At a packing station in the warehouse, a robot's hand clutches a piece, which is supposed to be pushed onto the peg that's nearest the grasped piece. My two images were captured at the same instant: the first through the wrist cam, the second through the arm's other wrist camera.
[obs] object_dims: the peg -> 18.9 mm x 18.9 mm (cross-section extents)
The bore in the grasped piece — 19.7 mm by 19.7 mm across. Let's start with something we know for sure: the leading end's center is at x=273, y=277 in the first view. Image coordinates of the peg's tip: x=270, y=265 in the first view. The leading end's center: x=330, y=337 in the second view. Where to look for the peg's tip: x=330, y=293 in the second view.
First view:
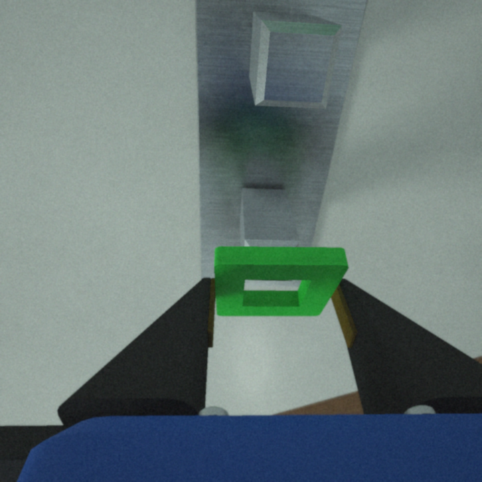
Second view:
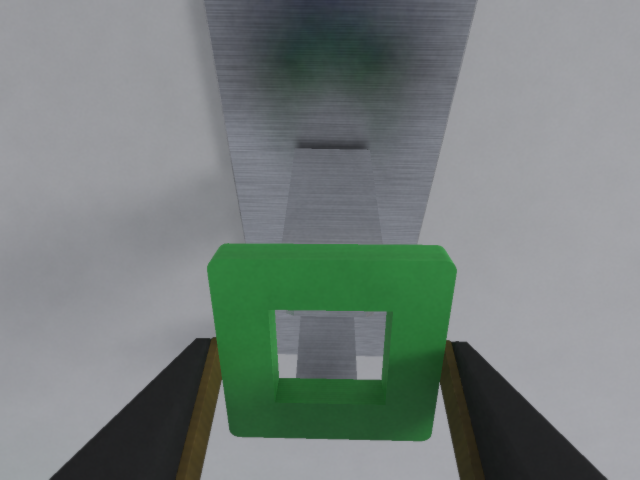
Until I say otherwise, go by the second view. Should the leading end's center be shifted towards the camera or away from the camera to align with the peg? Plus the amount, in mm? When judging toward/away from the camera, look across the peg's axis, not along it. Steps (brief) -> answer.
The second view: leading end at x=330, y=337, peg at x=330, y=293
The first view: leading end at x=273, y=277, peg at x=270, y=265
Let g be the gap along the axis, d the offset away from the second view's camera, and s the offset to the right in the second view
s ≈ -0.1 mm
In the second view it looks 7.8 mm out along the axis: 0.78 g + 0.63 d = 7.8
In the first view it looks 4.1 mm out along the axis: 0.66 g - 0.74 d - 0.14 s = 4.1
Solving: g = 8.4 mm, d = 2.0 mm
=> Towards, 2.0 mm
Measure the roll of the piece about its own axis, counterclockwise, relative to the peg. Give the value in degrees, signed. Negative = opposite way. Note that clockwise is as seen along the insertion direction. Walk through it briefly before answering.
Across its leading end, its midline runs from x=228, y=335 to x=434, y=338
Matched to the peg, that would run from x=227, y=333 to x=433, y=340
So it's rolled about 1° counterclockwise
=> 1
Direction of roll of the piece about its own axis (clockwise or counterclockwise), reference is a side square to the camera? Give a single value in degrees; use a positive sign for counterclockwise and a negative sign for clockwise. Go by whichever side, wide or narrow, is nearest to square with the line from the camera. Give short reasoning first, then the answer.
Across its leading end, its midline runs from x=228, y=335 to x=434, y=338
Square to the camera, that would run from x=228, y=335 to x=434, y=339
So it's rolled about 0°
=> 0
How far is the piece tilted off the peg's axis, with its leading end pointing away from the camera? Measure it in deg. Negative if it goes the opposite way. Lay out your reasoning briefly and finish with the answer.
If it were straight, the piece would be seen about 57° from end-on
It's seen about 38° from end-on
Its back end leans 57 - 38 = 19° towards the camera, so its leading end points away from the camera
=> 19
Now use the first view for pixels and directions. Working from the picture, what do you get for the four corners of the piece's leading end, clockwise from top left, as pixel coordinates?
x=214, y=245, x=346, y=246, x=316, y=300, x=217, y=300
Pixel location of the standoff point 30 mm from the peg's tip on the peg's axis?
x=279, y=334
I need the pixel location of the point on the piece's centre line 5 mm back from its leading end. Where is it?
x=274, y=291
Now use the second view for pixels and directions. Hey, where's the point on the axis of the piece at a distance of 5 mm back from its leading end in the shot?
x=330, y=355
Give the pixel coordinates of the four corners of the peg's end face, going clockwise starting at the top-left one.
x=291, y=267, x=372, y=268, x=365, y=317, x=294, y=315
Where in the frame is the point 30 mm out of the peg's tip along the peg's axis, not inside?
x=330, y=464
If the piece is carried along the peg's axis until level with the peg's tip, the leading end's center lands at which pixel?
x=330, y=300
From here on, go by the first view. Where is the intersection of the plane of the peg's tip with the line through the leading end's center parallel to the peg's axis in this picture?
x=270, y=260
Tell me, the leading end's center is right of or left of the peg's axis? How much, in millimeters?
Right, 0.4 mm
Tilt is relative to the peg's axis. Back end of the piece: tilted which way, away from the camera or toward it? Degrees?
Away from the camera, 19°
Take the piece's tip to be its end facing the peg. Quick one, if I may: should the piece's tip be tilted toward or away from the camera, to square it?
Away
